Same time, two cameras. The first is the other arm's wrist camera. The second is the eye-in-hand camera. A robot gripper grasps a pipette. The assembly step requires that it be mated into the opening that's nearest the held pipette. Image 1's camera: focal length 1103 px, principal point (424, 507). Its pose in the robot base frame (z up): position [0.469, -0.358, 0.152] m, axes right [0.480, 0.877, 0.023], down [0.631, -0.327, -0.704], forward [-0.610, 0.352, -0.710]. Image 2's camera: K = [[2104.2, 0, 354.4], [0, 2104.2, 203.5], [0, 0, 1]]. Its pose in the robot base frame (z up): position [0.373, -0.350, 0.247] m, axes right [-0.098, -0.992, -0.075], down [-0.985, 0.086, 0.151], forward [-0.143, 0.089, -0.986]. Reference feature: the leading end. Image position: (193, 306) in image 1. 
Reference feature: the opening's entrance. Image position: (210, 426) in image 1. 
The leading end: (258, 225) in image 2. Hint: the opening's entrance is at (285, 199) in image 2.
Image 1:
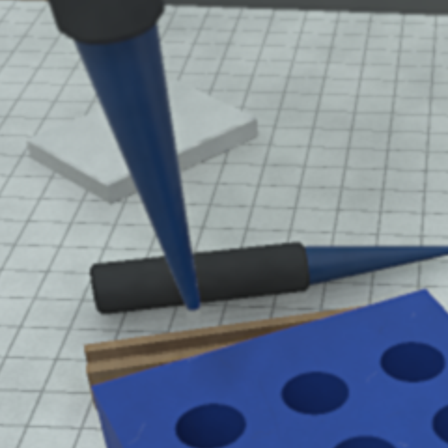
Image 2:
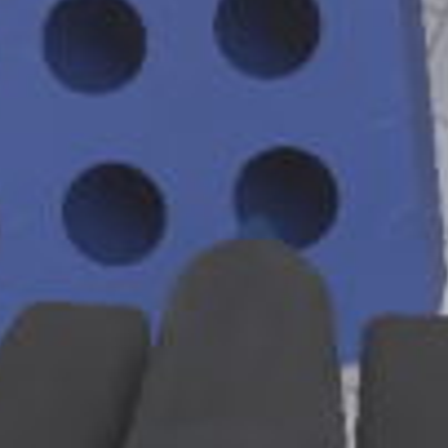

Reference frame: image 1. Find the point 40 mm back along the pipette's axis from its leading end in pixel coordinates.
(109, 10)
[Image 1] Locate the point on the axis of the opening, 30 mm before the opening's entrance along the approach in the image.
(184, 253)
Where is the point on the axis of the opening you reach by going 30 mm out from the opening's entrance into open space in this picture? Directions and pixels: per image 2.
(247, 251)
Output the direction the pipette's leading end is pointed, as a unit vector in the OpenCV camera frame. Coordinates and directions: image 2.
[-0.03, -0.16, 0.99]
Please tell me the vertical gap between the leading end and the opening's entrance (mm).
22.3 mm
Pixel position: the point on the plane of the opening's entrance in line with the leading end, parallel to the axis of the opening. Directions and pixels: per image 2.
(285, 189)
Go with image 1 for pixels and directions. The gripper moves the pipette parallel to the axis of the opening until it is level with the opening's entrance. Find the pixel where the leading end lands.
(212, 430)
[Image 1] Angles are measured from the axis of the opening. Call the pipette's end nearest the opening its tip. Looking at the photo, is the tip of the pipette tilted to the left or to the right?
To the right.
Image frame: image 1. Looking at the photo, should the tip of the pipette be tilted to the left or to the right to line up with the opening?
To the left.
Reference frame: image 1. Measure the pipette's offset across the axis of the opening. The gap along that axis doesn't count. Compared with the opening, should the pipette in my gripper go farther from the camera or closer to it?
It should go farther from the camera.
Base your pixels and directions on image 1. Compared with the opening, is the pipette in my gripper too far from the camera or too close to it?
It's too close to the camera.
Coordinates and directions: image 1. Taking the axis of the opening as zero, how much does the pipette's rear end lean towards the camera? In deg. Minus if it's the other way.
0
